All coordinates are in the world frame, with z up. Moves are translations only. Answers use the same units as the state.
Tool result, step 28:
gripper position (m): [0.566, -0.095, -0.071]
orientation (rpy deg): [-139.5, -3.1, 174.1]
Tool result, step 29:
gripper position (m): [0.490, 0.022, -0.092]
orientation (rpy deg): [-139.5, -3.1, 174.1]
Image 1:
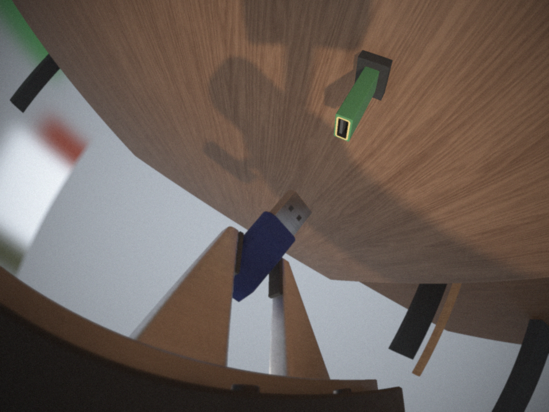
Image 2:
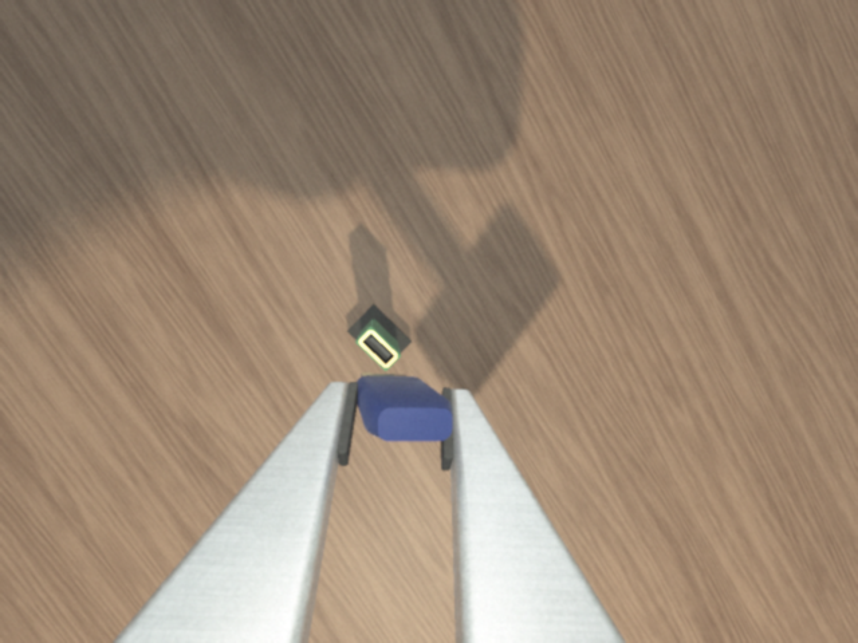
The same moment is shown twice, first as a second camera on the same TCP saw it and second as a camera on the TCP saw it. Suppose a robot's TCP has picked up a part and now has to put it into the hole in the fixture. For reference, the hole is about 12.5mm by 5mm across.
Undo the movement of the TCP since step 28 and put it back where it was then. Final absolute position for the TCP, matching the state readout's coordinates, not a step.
[0.566, -0.095, -0.071]
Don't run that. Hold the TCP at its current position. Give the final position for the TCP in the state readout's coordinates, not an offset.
[0.490, 0.022, -0.092]
